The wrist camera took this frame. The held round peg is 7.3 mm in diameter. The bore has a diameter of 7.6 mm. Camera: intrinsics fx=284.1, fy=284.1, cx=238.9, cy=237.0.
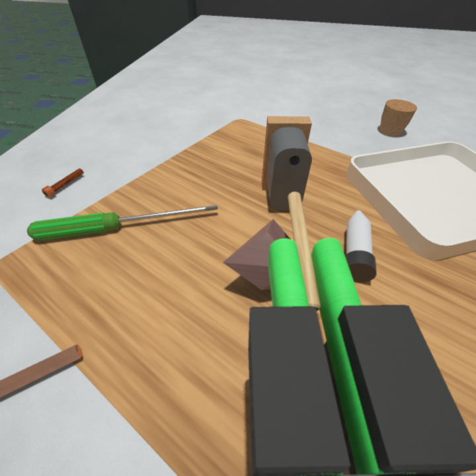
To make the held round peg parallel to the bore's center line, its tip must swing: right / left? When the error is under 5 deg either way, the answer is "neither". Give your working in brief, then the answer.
Tip at (294, 195)
50 mm back along its center line: (304, 264)
If it were straight, that would be at (309, 263)
The difference has a component of 4.5 px left
At about 2.17 px/mm, that's 4.5 / 2.17 = 2.1 mm
Its back end leans asin(2.1 / 50) = 2° that way, so its tip points right
Answer: neither
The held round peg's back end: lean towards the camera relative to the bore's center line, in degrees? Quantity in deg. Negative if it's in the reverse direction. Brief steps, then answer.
If it were straight, the held round peg would be seen about 41° from end-on
It's seen about 41° from end-on
Its back end leans 41 - 41 = 0°
Answer: 0
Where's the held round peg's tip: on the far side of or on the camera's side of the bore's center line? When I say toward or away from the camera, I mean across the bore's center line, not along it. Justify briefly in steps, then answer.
Tip at (294, 195), bore at (294, 160)
Gap along the axis ≈ 42.4 mm
Pushed straight in, it lands at (285, 156)
Its miss has a component of 6.7 px towards the camera
Scale that way ≈ 1.23 px/mm
Offset = 6.7 / 1.23 = 5.4 mm
Answer: camera's side
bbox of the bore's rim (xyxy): [289, 156, 300, 165]
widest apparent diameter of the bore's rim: 11 px
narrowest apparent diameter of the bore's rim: 9 px
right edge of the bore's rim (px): (300, 159)
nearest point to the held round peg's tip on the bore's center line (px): (304, 200)
